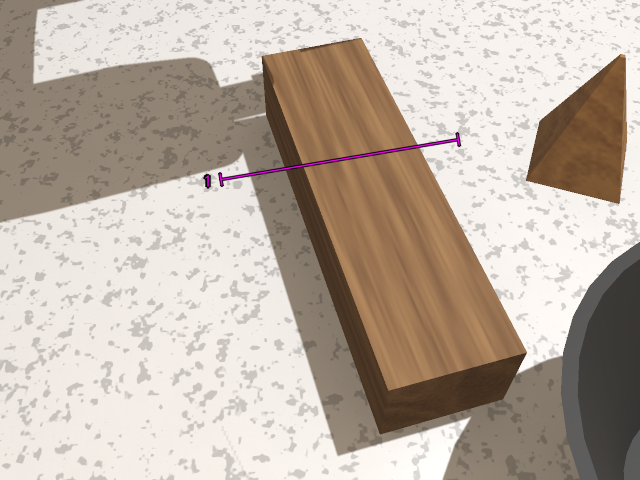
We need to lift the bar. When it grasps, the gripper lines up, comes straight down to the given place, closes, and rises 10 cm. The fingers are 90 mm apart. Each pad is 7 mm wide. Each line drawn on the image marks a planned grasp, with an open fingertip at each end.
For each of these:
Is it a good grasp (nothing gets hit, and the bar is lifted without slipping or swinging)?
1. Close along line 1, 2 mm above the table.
Yes
